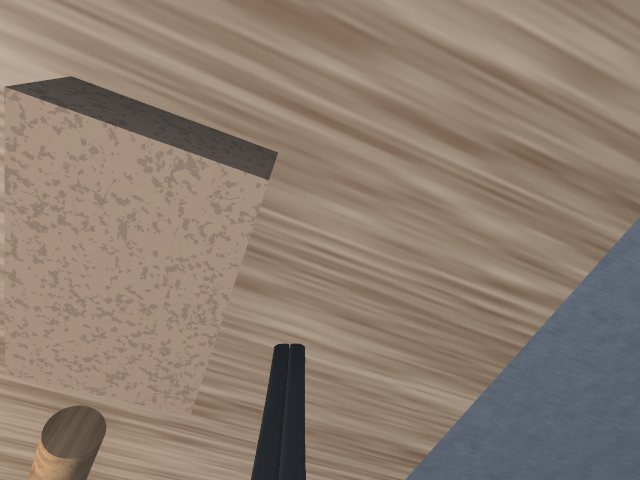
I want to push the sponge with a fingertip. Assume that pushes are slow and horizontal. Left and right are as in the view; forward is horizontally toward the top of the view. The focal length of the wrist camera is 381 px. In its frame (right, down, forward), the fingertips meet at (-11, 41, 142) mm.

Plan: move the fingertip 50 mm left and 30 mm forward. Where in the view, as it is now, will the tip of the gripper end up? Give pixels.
(137, 284)

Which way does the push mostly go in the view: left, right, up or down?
left

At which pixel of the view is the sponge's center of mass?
(137, 266)

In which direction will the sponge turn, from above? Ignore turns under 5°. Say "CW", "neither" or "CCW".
neither

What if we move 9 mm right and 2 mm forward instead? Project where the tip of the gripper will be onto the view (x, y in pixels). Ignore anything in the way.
(314, 345)

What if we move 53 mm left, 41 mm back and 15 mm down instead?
(178, 395)

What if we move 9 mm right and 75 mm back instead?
(314, 470)

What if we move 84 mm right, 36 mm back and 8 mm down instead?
(485, 396)
